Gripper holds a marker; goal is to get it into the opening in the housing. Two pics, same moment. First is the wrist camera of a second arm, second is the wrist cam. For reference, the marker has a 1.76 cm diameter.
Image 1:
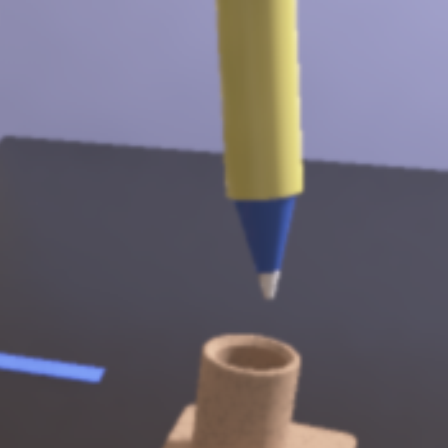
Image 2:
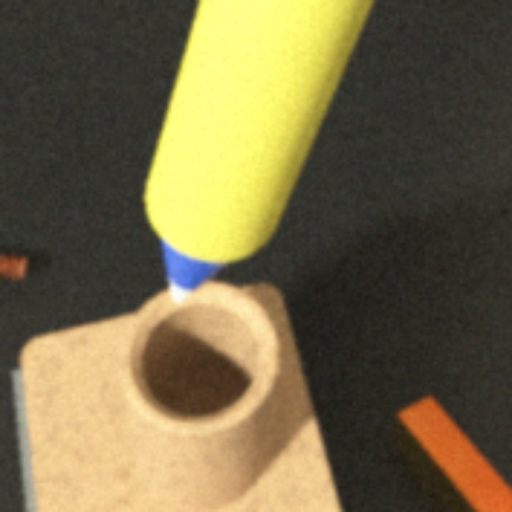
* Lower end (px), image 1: (269, 297)
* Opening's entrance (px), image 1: (251, 353)
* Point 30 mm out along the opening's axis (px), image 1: (267, 239)
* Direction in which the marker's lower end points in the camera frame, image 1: [0.13, 0.93, 0.34]
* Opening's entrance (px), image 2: (200, 353)
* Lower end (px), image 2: (179, 296)
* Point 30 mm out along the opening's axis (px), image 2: (198, 249)
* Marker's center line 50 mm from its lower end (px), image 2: (253, 89)
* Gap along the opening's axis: 16.0 mm
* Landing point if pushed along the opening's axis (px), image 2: (181, 348)
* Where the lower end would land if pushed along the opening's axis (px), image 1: (260, 357)
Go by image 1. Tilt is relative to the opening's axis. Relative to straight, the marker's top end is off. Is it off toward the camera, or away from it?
away
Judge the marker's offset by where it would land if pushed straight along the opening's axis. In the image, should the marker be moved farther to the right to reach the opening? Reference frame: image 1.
No
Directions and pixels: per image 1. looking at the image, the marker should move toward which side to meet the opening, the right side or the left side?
the left side
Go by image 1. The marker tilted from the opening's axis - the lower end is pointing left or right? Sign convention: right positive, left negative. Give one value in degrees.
+10
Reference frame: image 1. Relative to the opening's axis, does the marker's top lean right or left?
Left
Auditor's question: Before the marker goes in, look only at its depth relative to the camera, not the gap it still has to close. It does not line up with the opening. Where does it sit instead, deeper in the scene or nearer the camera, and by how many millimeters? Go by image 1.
Nearer the camera, 1.8 mm
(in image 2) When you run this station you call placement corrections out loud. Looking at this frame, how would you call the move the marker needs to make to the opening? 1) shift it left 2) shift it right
2
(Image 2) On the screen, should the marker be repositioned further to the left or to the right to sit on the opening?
It should be repositioned further to the right.
